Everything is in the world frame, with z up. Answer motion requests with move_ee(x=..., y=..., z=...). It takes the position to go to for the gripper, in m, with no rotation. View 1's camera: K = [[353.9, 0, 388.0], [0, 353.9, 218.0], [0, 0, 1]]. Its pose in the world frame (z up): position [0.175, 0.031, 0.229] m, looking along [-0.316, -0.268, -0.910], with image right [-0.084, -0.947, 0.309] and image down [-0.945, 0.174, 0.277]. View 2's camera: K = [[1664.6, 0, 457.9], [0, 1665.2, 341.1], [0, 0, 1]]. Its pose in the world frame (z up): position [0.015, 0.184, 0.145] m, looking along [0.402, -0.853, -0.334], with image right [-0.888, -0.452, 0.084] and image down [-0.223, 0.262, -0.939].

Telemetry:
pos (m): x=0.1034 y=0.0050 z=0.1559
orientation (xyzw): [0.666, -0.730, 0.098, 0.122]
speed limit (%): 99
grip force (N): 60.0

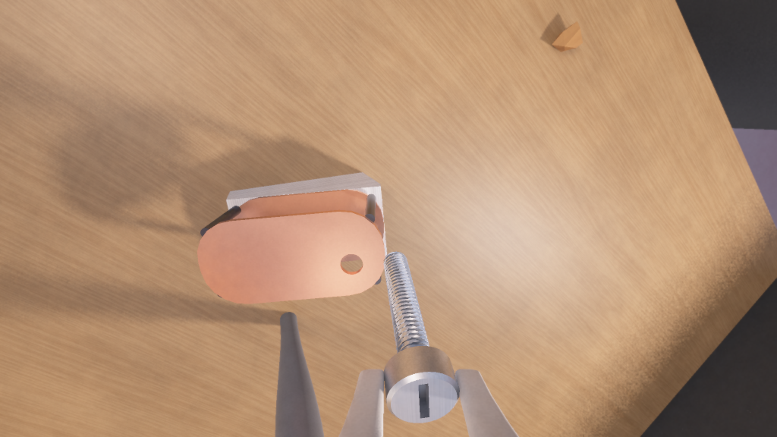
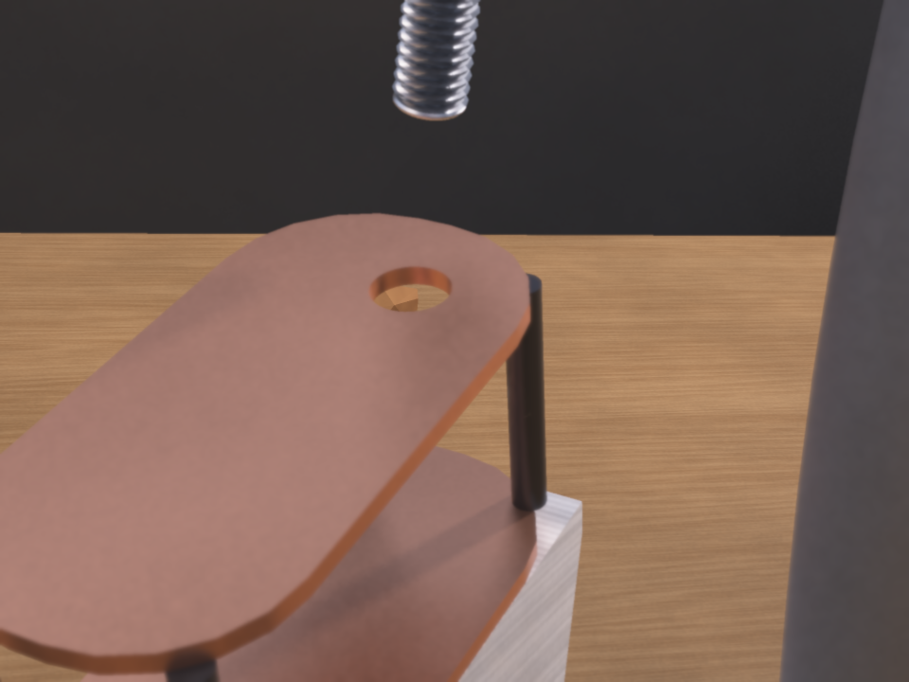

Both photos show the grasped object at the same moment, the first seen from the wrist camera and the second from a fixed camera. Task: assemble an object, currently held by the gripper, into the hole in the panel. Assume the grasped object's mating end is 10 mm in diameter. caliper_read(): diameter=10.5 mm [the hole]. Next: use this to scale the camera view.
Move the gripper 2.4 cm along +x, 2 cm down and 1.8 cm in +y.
move_ee(x=0.1274, y=0.0230, z=0.1359)

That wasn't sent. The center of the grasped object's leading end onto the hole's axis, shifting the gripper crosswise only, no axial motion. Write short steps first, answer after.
Now at x=0.1034 y=0.0050 z=0.1559
Move by x=-0.0070 y=0.0192 z=-0.0058
x: 0.1034 - 0.0070 = 0.0964
y: 0.0050 + 0.0192 = 0.0242
z: 0.1559 - 0.0058 = 0.1501
So: move_ee(x=0.0964, y=0.0242, z=0.1501)
